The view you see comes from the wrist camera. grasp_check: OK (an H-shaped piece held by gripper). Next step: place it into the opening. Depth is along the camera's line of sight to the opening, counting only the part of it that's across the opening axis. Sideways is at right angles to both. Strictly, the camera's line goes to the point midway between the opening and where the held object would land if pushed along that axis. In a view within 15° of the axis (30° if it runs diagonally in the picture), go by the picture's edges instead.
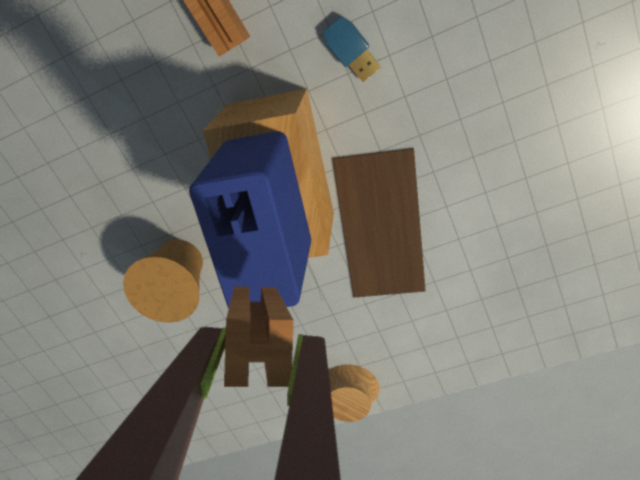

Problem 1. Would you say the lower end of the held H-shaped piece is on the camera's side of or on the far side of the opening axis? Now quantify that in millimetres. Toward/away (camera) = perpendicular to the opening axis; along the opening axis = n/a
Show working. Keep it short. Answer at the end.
Leading end at [254, 307], opening at [232, 214]
Gap along the axis ≈ 23.4 mm
Pushed straight in, it lands at [264, 276]
Its miss has a component of 45.2 px away from the camera
Scale that way ≈ 2.09 px/mm
Offset = 45.2 / 2.09 = 21.6 mm
=> far side, 21.6 mm
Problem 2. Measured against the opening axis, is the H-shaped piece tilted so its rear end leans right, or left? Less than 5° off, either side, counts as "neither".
neither
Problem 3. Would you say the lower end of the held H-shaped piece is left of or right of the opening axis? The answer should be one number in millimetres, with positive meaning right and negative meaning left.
22.0
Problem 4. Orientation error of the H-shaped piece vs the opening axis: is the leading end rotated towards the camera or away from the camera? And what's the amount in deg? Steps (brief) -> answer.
Leading end at [254, 307]
50 mm back along its center line: [256, 329]
If it were straight, that would be at [224, 399]
The difference has a component of 62.5 px towards the camera
At about 2.55 px/mm, that's 62.5 / 2.55 = 24.5 mm
Its rear end leans asin(24.5 / 50) = 29° that way, so its leading end points away from the camera
=> away, 29°
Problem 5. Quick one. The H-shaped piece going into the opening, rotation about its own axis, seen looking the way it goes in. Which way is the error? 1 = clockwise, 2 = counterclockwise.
1
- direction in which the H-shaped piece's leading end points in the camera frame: [-0.13, -0.01, 0.99]
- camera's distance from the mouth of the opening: 22.7 cm
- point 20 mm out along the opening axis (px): [220, 236]
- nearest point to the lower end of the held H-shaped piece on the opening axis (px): [217, 241]
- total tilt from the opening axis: 29°
